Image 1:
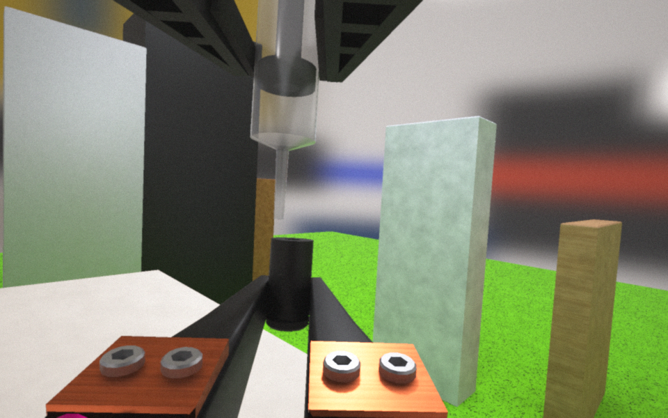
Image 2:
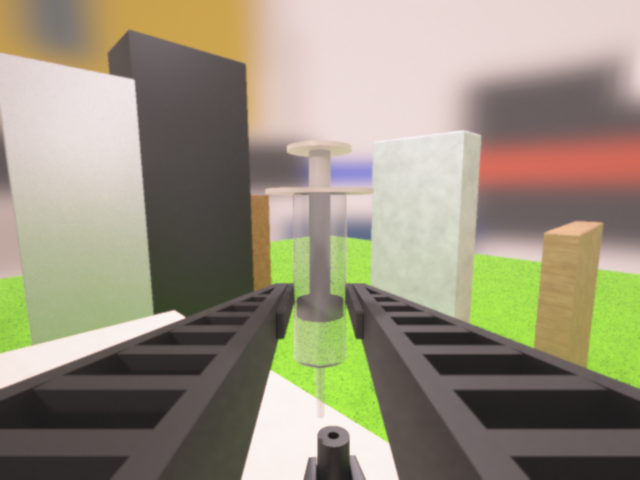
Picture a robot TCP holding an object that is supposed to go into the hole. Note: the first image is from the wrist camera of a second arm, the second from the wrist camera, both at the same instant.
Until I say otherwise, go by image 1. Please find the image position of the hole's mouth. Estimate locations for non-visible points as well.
(292, 239)

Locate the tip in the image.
(278, 218)

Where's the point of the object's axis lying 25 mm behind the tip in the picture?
(283, 135)

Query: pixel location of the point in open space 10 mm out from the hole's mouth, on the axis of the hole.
(294, 204)

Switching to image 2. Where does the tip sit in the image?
(320, 416)

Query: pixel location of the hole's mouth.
(333, 435)

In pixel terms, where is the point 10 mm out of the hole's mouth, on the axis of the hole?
(333, 409)

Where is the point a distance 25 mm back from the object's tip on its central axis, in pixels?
(320, 352)

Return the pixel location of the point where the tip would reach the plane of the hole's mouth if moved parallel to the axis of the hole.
(320, 430)

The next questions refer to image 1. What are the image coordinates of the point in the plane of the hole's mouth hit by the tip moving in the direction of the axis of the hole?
(277, 237)

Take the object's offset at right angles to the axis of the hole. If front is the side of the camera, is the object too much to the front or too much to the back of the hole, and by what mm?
Too much to the back, 4 mm.

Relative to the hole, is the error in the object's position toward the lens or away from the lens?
Away from the lens

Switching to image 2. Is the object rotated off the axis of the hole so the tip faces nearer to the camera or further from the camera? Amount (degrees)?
0 degrees

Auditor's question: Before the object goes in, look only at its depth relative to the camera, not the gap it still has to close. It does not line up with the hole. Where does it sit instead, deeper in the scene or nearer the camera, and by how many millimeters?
Deeper in the scene, 3 mm

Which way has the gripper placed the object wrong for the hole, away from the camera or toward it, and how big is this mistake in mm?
Away from the camera, 3 mm.
